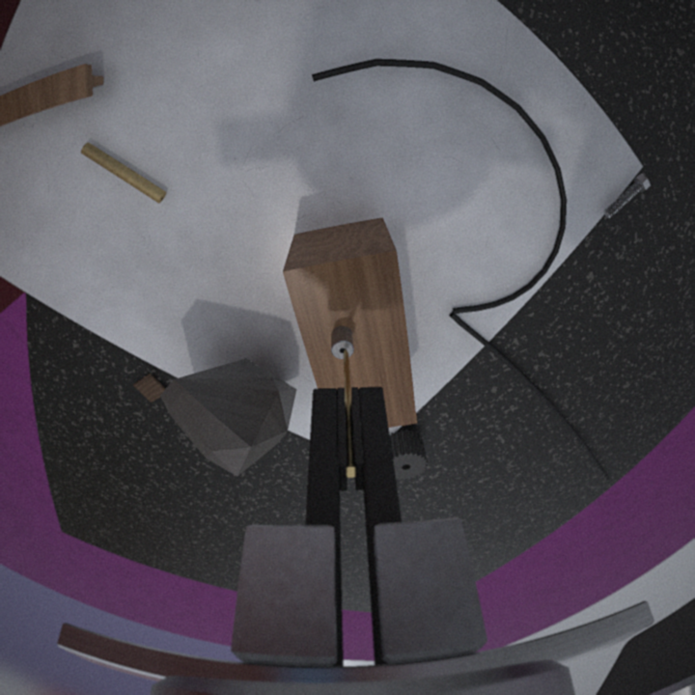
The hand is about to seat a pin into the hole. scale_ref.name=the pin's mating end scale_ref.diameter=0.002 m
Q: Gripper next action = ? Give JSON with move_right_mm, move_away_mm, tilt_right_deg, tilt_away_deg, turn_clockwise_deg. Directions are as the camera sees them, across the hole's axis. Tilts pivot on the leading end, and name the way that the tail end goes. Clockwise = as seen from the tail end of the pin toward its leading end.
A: {"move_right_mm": -1.2, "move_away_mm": 0.8, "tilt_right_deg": 0, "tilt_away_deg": 0, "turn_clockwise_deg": 0}
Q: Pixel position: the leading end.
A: [345, 349]
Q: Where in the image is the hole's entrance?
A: [342, 350]
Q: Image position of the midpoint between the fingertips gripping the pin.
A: [348, 401]
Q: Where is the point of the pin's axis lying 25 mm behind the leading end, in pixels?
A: [347, 394]
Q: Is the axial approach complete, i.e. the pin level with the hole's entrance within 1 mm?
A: Yes
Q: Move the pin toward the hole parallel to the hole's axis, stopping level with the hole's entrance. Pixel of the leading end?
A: [345, 348]
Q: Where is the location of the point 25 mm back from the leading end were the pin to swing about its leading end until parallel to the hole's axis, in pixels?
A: [347, 394]
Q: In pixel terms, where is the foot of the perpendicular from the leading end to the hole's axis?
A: [342, 350]
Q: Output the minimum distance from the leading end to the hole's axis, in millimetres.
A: 1
